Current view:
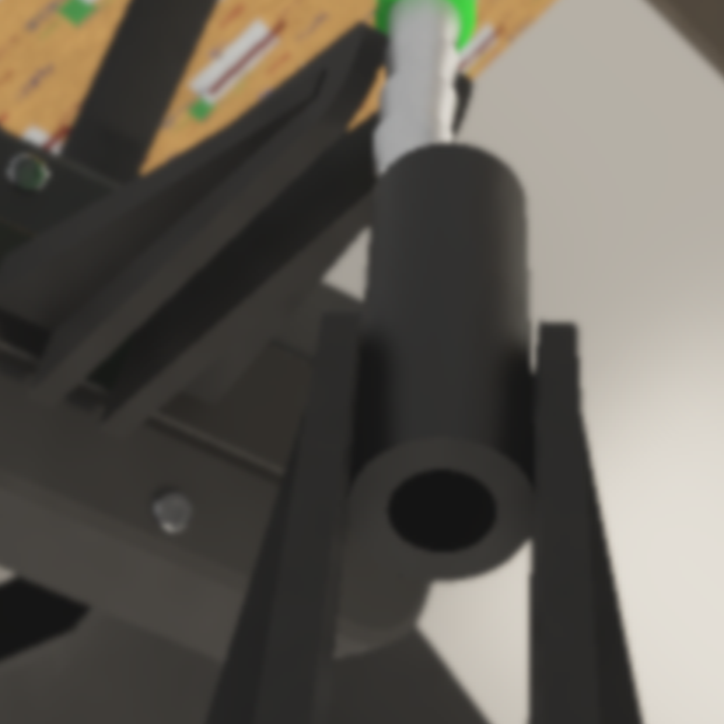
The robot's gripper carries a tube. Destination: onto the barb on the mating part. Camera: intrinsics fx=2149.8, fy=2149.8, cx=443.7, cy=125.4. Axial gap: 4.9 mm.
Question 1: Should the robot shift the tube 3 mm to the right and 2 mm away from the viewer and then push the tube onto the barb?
Not yet. That move goes the wrong way. Tilt the tube's rear end 2° away from the viewer, pivoting on its leading end. Shift the tube 3 mm to the left and 2 mm away from the viewer. Then slide it straight on.
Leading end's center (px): (448, 206)
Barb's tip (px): (410, 185)
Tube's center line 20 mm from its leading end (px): (445, 363)
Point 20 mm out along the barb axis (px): (396, 344)
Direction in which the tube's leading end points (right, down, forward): [0.01, -0.52, 0.85]
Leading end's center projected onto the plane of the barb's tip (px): (451, 170)
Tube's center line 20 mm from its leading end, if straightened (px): (438, 372)
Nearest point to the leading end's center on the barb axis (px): (406, 221)
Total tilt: 3°
